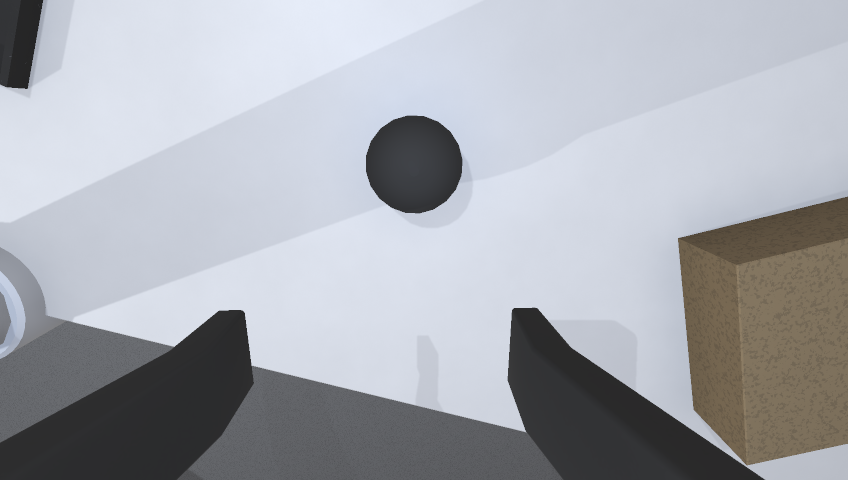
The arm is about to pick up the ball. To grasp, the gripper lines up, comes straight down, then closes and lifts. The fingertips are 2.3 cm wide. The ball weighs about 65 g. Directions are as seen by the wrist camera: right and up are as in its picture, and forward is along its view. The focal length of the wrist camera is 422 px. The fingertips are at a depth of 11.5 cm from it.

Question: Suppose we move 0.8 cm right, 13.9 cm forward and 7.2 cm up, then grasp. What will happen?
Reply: It's held firmly, and lifts cleanly.

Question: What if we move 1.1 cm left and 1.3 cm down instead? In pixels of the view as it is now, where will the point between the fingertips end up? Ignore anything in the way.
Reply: (341, 396)

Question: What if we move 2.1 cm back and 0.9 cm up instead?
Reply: (370, 329)

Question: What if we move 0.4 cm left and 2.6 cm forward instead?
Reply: (376, 327)

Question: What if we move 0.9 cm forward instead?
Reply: (383, 339)
